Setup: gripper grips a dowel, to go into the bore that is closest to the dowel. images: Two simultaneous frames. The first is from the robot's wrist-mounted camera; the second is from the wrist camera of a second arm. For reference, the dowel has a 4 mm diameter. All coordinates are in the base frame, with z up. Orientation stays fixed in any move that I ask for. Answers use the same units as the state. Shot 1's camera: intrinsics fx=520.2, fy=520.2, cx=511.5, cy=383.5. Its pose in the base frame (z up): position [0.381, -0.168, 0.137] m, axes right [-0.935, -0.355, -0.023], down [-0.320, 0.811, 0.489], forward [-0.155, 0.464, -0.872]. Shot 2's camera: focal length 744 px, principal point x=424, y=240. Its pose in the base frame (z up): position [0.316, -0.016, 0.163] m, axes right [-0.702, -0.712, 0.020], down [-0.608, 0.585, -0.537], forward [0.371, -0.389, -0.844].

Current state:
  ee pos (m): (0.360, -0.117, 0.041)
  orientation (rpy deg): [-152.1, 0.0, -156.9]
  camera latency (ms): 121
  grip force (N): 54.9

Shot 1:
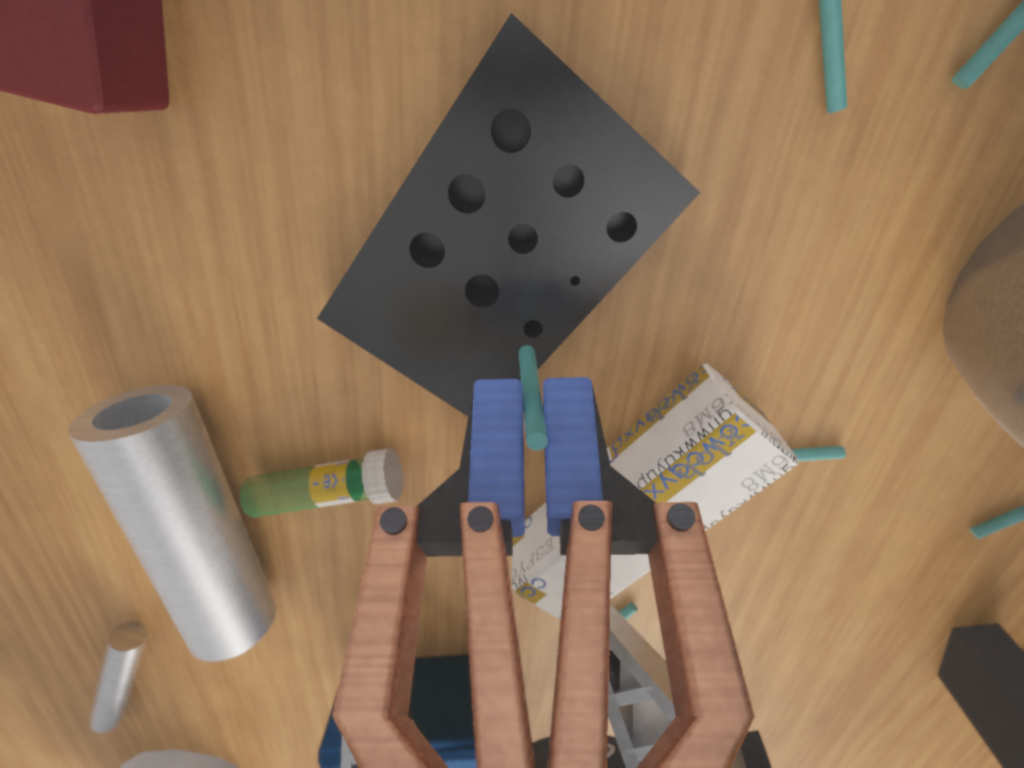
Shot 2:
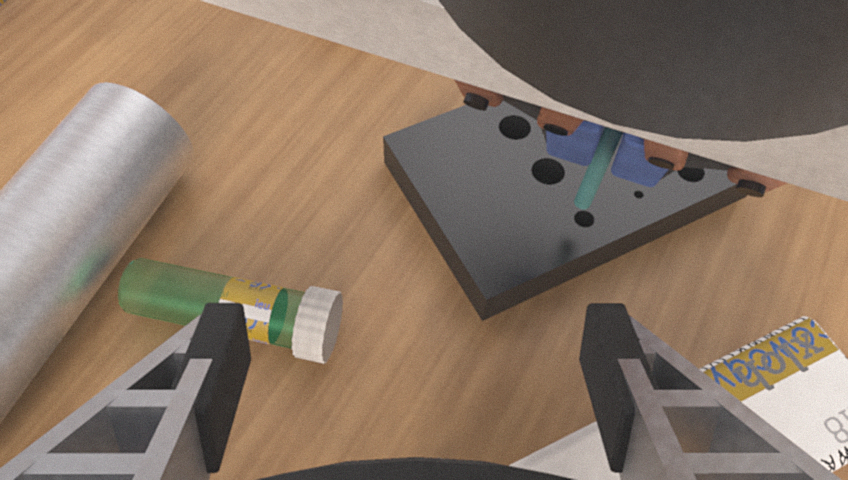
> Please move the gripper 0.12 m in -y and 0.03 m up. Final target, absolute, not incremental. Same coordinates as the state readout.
(0.360, -0.237, 0.071)
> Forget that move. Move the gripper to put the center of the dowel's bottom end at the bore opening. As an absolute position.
(0.359, -0.120, 0.032)
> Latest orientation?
[-152.1, 0.0, -156.9]
